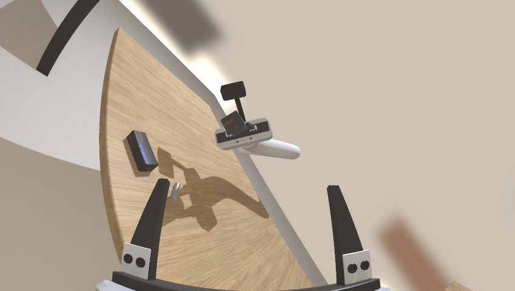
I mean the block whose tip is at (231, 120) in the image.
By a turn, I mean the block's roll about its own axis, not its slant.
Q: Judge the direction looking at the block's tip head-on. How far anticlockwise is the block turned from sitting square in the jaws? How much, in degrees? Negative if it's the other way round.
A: 17.5
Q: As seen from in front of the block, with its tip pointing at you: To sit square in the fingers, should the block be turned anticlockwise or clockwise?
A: clockwise
